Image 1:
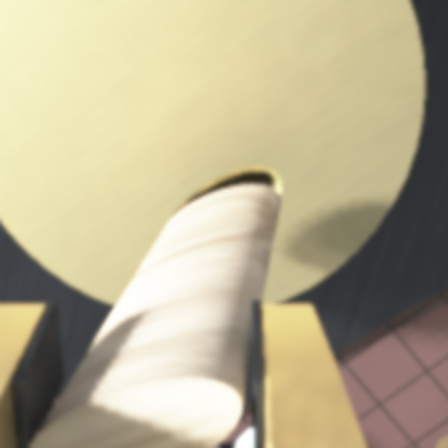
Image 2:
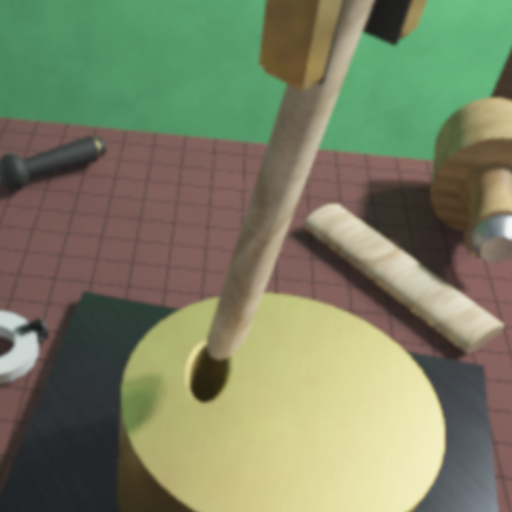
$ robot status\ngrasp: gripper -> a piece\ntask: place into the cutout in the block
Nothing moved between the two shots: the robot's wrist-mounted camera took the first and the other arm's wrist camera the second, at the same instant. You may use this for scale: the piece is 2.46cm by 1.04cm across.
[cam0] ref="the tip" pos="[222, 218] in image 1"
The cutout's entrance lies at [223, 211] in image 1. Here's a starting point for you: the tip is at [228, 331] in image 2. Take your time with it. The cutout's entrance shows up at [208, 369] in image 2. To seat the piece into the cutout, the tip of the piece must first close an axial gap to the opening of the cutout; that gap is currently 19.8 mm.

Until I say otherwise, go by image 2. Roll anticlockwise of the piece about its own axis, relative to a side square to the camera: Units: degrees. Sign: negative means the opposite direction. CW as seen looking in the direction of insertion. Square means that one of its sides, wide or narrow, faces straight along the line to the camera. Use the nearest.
-6
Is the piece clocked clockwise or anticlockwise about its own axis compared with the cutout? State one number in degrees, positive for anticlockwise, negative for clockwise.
-11
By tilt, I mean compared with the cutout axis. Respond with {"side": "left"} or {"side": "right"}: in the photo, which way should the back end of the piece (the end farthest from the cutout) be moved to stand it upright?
{"side": "left"}
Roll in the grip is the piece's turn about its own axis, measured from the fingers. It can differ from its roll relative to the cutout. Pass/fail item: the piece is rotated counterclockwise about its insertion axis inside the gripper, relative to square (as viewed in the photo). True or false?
True
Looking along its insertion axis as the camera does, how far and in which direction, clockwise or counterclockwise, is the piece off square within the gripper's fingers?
It's 22° counterclockwise off square in the fingers.
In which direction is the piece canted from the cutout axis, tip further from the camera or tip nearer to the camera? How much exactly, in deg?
1 degree nearer
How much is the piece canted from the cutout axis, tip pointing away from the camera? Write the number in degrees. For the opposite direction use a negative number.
-1
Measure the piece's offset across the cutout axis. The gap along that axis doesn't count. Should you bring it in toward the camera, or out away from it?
Out away from it
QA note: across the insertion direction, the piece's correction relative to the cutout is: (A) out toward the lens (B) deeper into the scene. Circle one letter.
B
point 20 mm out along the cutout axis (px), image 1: [221, 241]
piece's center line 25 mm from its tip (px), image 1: [208, 251]
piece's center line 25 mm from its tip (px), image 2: [253, 260]
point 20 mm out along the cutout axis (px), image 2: [217, 322]
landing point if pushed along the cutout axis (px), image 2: [219, 378]
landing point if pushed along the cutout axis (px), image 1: [223, 191]
